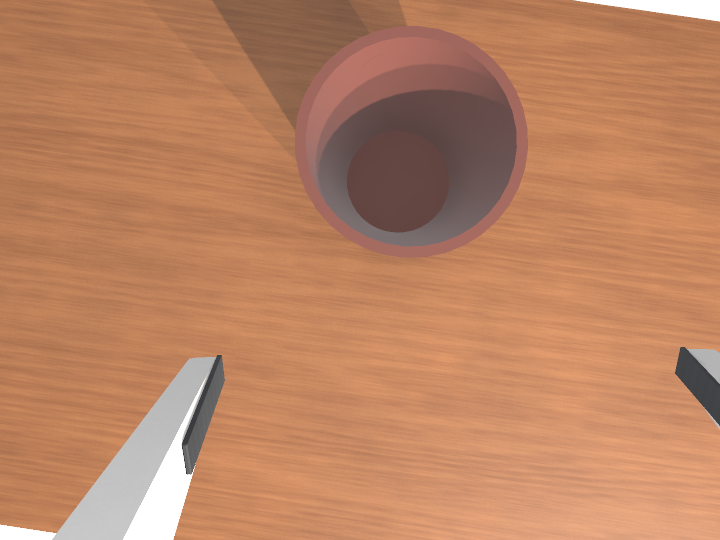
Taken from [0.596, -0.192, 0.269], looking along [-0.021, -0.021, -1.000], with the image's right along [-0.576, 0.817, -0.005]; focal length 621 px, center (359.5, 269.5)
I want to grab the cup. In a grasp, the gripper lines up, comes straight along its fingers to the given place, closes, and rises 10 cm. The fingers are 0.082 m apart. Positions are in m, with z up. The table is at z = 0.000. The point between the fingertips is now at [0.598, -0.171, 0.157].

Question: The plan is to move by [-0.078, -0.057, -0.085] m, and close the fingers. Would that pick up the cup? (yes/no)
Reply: no

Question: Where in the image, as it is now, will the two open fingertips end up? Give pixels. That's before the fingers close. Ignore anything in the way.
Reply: [279, 31] and [534, 26]

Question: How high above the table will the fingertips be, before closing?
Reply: 0.072 m
